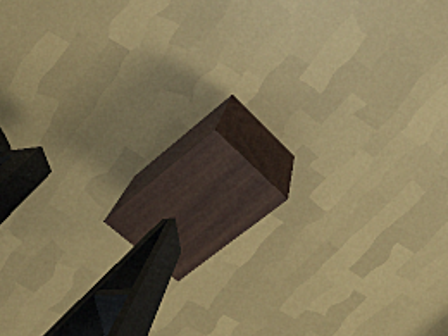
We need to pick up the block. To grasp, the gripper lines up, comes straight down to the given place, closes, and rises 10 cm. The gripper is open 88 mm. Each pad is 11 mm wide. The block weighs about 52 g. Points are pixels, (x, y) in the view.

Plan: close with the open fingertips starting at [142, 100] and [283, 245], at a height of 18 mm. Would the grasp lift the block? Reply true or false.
true
